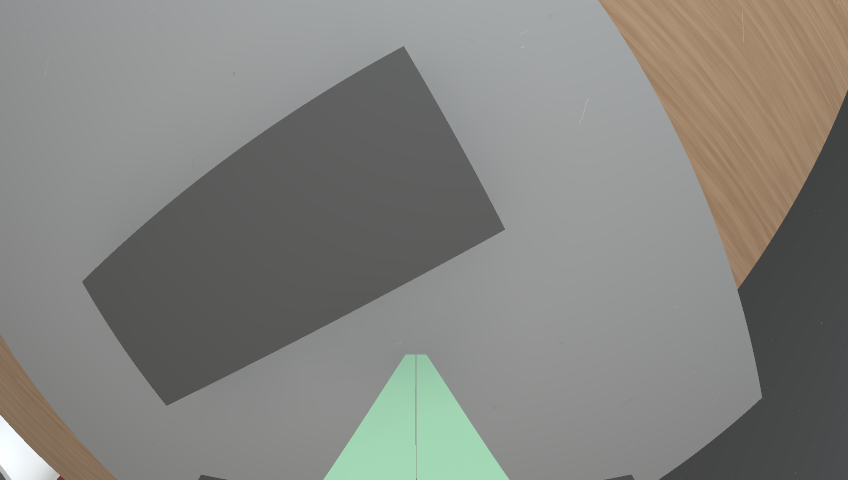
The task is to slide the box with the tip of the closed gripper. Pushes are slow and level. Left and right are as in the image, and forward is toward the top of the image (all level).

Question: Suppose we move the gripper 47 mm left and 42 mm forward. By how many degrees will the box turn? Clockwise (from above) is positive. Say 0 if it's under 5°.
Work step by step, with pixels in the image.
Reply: The push goes from (416, 372) to (271, 258).
In the image, it goes mostly left.
The center of mass is at (260, 251). Projected to the push's height, it's at (263, 248).
The push's line passes through the center of mass.
Pushing left, through the center of mass, slides it with almost no turn.
Answer: 0

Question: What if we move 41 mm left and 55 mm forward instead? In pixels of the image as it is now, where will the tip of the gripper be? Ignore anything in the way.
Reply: (284, 219)

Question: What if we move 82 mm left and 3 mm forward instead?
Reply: (202, 355)
